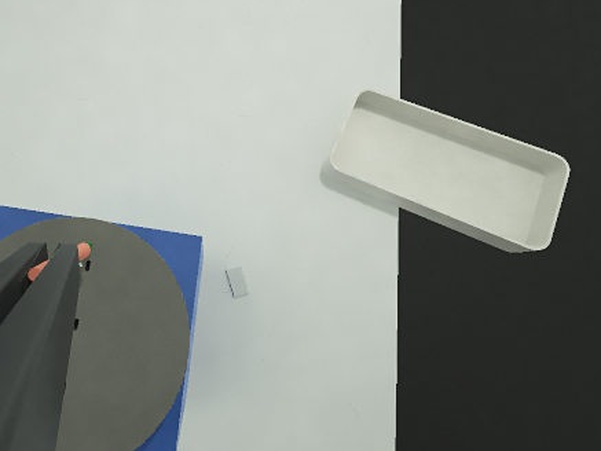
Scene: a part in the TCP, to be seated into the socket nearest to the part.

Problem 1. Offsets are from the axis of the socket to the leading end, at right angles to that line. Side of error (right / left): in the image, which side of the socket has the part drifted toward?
Right
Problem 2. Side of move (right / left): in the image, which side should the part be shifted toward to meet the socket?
Left
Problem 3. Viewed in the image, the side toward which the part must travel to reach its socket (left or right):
Left
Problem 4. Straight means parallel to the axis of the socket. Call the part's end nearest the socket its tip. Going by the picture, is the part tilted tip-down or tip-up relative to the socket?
tip-up
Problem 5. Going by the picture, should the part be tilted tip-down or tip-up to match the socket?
tip-down
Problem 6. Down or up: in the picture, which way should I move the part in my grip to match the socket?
down
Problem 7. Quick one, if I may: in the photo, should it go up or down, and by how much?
Down, 10.0 mm
